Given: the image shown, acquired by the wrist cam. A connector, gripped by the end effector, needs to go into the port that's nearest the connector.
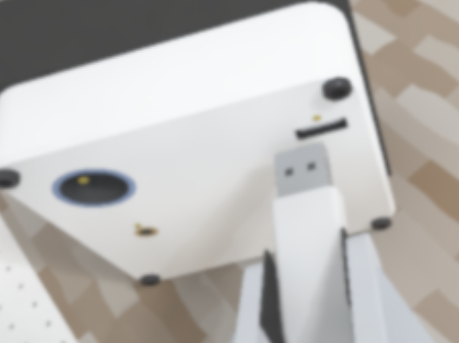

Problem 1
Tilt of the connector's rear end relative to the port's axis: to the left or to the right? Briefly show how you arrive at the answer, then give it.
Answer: Tip at (300, 151)
30 mm back along its center line: (316, 278)
If it were straight, that would be at (323, 276)
The difference has a component of 7.2 px to the left
At about 4.91 px/mm, that's 7.2 / 4.91 = 1.5 mm
Its rear end leans asin(1.5 / 30) = 3° that way, so its tip points to the right
Answer: left
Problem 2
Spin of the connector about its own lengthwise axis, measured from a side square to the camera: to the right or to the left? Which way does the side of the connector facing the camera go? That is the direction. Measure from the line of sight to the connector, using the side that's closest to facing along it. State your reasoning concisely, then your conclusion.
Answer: Across its tip, its midline runs from (276, 158) to (325, 145)
Square to the camera, that would run from (274, 155) to (326, 148)
So it's rolled about 15° to the left
Answer: left
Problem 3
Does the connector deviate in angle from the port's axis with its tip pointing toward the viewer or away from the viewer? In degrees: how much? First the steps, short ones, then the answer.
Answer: If it were straight, the connector would be seen about 59° from end-on
It's seen about 60° from end-on
Its rear end leans 60 - 59 = 1° away from the viewer, so its tip points toward the viewer
Answer: toward, 1 deg
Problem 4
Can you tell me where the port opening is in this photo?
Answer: (321, 129)
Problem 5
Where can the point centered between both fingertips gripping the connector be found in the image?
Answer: (314, 260)
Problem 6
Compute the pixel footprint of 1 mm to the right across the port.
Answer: 4.3
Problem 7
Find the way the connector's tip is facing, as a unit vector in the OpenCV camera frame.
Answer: [-0.11, -0.84, 0.54]
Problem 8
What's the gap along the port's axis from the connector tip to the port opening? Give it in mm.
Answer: 4.5 mm
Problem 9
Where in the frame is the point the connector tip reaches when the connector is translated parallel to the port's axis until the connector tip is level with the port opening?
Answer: (297, 135)
